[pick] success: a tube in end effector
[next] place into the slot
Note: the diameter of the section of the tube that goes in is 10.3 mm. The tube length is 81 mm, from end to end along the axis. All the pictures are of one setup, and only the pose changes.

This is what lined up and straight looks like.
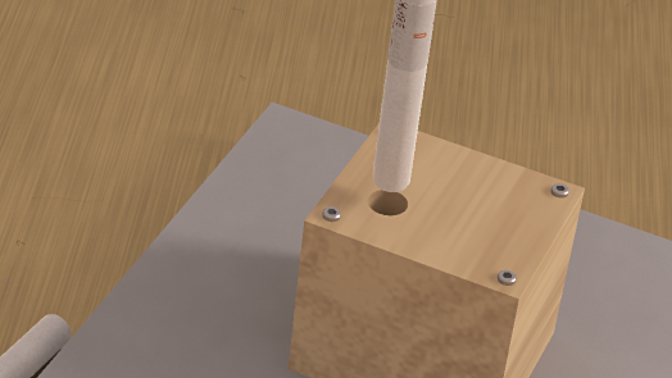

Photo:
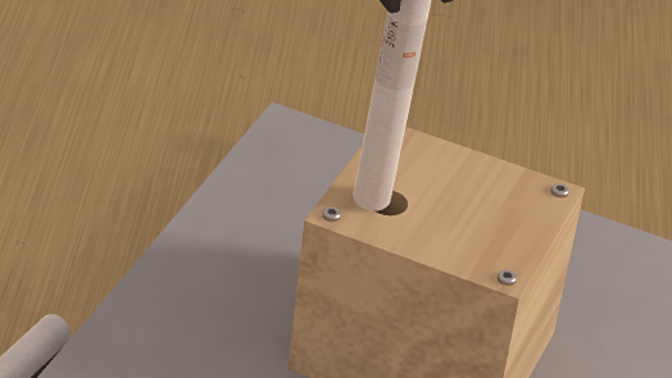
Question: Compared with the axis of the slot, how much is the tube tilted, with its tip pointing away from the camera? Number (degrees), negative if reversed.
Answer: -2
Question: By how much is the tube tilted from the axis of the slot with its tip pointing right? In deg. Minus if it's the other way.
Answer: -3
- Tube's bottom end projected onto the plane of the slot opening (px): (371, 201)
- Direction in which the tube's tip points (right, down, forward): [-0.13, 0.80, 0.58]

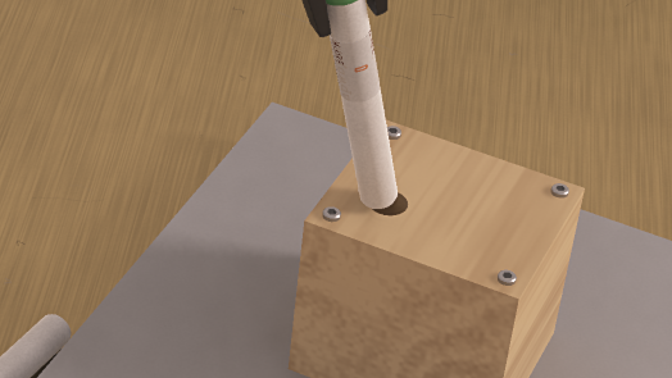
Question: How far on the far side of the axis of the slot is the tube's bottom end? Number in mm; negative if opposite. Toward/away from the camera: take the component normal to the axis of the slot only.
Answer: -1.0
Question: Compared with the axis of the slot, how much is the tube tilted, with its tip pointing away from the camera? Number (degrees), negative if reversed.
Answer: 8
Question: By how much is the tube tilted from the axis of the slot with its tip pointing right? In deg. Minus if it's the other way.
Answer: 12
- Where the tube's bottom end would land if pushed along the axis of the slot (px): (378, 203)
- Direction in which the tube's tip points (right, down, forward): [0.15, 0.72, 0.68]

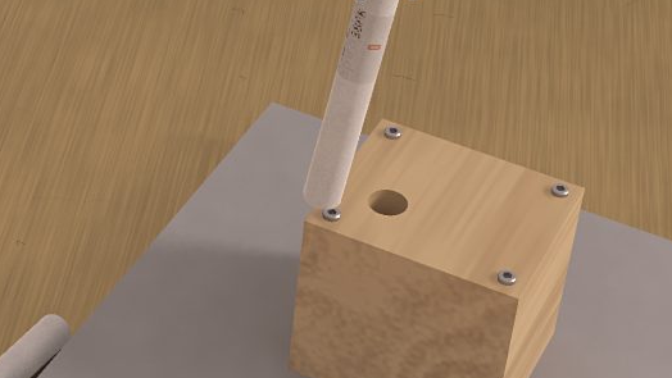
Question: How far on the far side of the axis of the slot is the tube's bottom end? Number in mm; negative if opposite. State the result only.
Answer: -11.6
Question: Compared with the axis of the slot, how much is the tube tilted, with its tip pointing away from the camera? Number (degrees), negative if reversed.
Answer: -5
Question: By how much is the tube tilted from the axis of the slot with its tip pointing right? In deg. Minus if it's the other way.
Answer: -8
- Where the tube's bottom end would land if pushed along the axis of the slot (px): (318, 221)
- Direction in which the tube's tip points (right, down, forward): [-0.22, 0.82, 0.53]

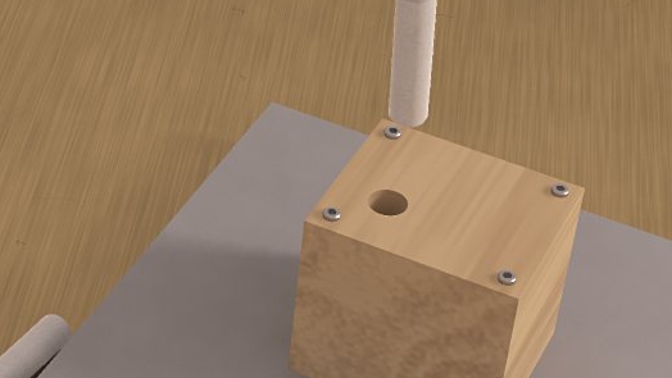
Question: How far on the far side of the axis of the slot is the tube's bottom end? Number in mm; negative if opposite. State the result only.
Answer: 0.4
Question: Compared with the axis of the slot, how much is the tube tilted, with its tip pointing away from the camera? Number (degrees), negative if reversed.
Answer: 2
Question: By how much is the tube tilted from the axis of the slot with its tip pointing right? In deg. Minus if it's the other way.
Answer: 3
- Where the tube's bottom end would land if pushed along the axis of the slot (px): (395, 202)
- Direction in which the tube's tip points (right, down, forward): [-0.02, 0.78, 0.63]

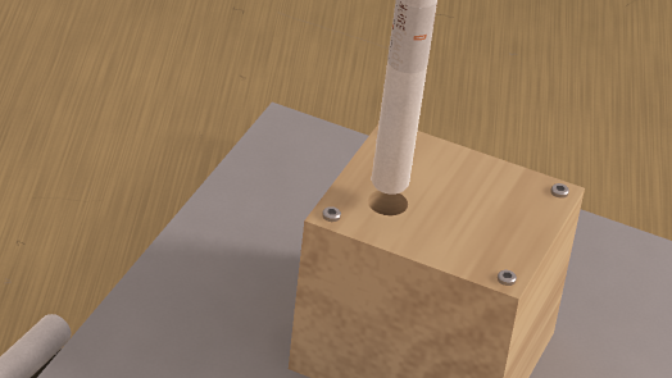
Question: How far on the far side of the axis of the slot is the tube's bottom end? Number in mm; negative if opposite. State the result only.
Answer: -0.4
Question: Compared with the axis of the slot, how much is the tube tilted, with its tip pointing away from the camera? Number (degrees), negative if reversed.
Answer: 0
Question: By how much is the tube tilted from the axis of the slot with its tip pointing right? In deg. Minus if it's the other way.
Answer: 0
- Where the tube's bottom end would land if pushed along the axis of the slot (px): (387, 203)
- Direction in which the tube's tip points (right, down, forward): [-0.09, 0.79, 0.60]

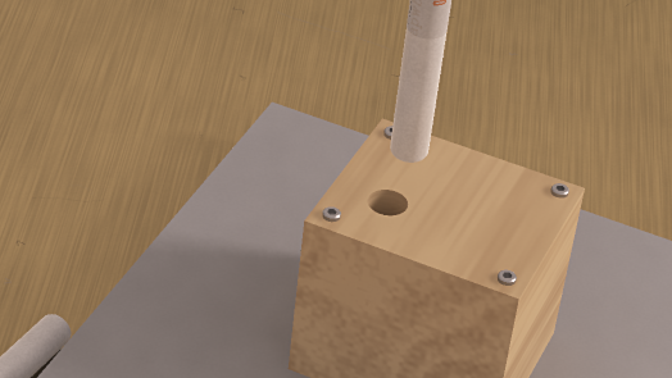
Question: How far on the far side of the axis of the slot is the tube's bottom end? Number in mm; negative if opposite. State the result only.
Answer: 0.7
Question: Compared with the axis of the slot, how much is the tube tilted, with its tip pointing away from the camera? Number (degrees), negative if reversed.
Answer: 0
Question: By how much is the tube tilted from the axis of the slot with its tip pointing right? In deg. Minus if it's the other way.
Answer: 0
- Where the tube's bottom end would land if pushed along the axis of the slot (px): (401, 202)
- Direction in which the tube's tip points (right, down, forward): [-0.08, 0.79, 0.60]

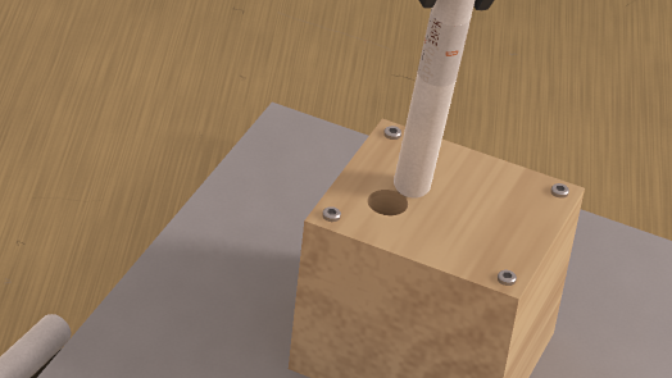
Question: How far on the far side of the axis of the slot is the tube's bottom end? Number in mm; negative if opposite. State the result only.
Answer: 7.9
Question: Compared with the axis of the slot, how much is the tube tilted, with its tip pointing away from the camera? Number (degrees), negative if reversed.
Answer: 3
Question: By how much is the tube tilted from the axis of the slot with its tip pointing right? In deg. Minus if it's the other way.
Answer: -3
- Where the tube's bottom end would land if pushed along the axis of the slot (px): (411, 187)
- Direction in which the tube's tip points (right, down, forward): [-0.13, 0.75, 0.65]
